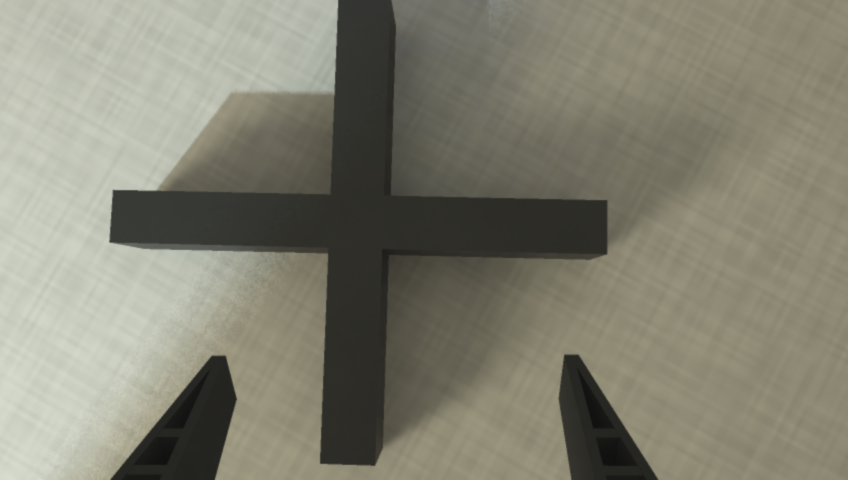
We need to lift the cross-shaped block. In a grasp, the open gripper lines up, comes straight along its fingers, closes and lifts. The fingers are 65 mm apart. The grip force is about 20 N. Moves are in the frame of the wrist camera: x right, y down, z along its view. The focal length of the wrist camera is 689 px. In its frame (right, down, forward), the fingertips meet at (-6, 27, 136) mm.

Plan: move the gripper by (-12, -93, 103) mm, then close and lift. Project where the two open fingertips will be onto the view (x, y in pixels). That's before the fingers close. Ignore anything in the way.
(280, 51) and (467, 48)

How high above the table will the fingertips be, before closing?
11 mm

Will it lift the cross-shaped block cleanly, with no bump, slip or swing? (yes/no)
yes
